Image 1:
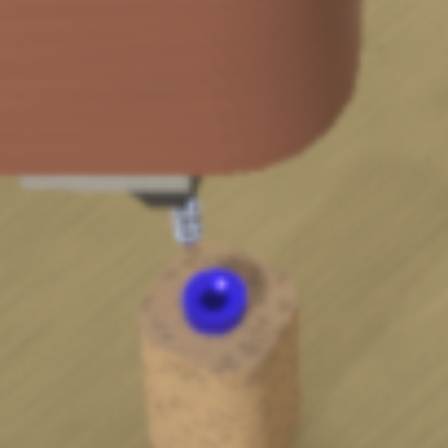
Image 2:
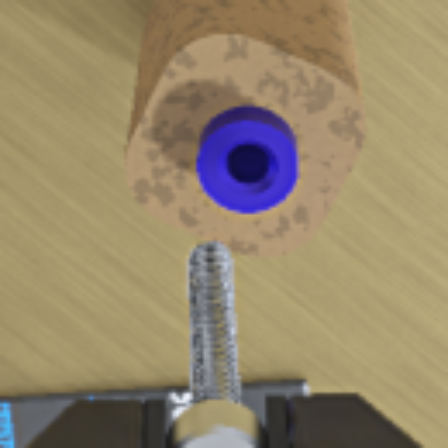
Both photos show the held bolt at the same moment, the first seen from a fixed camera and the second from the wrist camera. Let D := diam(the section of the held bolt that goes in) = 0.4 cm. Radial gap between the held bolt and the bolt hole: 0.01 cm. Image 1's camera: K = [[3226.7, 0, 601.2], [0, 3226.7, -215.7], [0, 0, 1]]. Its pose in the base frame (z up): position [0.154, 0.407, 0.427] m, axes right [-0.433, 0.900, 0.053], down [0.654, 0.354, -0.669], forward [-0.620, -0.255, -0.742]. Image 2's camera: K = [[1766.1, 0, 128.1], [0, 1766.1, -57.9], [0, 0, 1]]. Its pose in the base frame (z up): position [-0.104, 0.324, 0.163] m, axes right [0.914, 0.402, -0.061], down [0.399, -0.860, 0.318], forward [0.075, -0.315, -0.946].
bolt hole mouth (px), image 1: (214, 295)
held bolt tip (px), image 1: (189, 234)
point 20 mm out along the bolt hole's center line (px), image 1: (209, 220)
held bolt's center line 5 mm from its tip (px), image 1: (186, 216)
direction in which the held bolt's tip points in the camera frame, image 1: [-0.03, 0.64, 0.77]
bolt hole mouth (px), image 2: (247, 167)
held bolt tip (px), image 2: (209, 258)
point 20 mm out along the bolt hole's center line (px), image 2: (248, 271)
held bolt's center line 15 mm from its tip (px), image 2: (213, 350)
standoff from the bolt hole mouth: 11 mm
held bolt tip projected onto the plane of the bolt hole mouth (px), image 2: (211, 202)
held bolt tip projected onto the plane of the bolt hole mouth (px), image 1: (192, 275)
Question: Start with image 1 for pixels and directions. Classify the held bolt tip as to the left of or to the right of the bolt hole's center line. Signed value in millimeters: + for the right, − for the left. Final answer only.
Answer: -3
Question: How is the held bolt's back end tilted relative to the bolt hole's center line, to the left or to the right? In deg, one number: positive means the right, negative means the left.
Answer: -1
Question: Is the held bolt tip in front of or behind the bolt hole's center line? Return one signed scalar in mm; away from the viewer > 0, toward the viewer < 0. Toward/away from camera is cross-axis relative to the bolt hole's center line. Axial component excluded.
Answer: 4
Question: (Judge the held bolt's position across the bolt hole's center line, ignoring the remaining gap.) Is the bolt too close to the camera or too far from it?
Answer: Too far
